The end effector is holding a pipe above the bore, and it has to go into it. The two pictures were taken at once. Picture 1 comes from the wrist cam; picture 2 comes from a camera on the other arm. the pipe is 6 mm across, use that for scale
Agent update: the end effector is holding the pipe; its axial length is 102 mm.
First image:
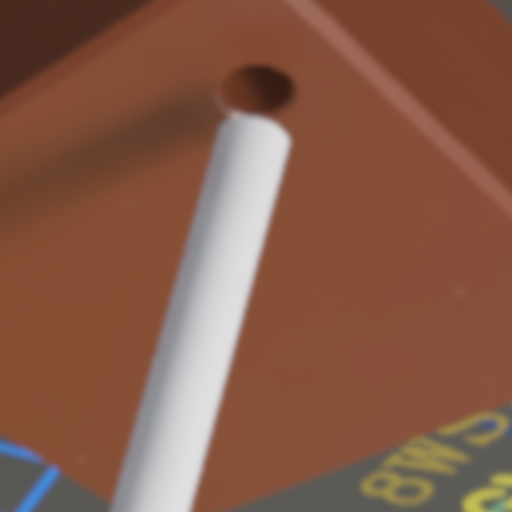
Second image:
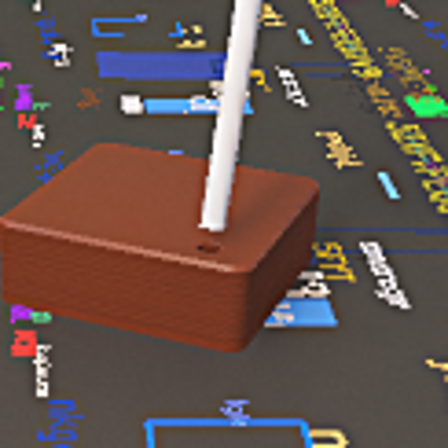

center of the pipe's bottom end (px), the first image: (253, 137)
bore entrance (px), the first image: (255, 94)
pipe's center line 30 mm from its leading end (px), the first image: (166, 452)
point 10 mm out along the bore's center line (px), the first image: (251, 184)
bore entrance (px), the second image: (209, 246)
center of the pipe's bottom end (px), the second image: (212, 227)
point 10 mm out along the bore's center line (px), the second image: (212, 208)
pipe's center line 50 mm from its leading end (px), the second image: (247, 13)
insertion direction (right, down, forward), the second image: [-0.03, 0.82, 0.58]
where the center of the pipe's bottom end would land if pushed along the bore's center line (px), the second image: (211, 248)
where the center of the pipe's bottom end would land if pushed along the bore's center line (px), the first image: (255, 88)

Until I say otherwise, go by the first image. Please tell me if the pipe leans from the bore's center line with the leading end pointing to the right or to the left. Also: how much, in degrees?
right, 11°

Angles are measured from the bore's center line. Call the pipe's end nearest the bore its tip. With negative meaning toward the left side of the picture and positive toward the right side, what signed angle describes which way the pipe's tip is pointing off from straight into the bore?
+11°

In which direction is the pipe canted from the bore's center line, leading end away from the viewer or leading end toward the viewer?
toward

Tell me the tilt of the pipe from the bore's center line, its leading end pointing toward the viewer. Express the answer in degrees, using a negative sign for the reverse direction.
9

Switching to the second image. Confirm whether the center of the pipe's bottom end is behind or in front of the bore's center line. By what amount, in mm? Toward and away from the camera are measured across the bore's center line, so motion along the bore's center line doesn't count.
in front, 0.6 mm
